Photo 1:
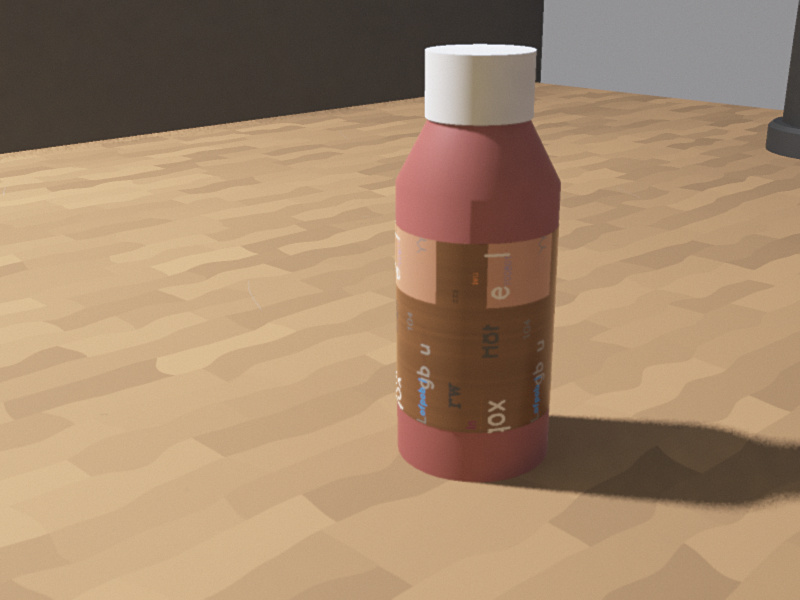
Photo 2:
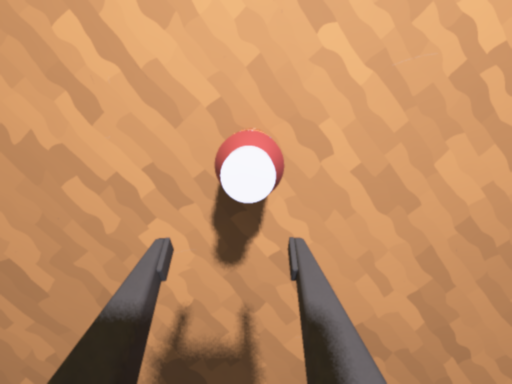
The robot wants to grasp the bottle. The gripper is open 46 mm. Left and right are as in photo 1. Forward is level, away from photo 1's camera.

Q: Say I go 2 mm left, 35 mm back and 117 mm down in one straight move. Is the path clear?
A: No.
